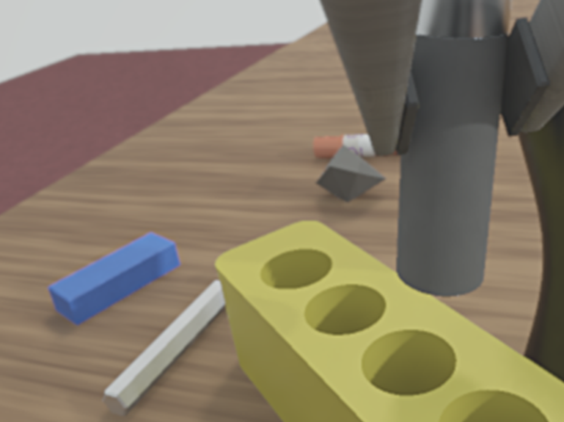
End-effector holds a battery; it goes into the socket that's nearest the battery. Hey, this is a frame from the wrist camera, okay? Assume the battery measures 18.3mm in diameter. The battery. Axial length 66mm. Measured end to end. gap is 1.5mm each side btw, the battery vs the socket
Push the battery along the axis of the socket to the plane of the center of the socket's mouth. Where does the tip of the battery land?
(445, 353)
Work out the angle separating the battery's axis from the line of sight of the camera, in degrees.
58.4 degrees
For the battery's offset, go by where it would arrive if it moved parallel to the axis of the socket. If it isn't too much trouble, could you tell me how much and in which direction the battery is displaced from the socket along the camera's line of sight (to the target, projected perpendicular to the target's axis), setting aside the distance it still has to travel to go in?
1.4 mm away from the camera
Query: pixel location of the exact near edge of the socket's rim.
(410, 396)
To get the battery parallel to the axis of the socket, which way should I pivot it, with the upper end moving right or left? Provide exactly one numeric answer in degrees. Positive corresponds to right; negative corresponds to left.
-7.4
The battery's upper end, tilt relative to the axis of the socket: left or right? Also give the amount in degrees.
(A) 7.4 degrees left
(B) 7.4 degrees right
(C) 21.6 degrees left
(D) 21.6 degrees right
B
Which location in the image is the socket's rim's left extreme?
(361, 363)
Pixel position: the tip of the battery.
(439, 273)
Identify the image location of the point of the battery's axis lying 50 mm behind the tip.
(456, 34)
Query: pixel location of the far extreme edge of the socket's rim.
(406, 329)
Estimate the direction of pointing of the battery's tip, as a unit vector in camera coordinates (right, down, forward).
[0.00, 0.93, 0.36]
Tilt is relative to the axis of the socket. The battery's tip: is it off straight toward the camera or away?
Toward, by 1.8°.
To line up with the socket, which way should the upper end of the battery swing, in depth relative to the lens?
Toward the lens
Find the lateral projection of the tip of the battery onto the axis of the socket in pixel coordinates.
(399, 279)
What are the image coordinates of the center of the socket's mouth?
(408, 360)
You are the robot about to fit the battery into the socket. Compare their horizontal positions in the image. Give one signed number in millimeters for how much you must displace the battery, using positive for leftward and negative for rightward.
+8.4 mm
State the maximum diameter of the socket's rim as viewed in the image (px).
96 px
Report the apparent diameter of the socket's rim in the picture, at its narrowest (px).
66 px
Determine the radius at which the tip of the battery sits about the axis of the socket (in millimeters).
8.5 mm
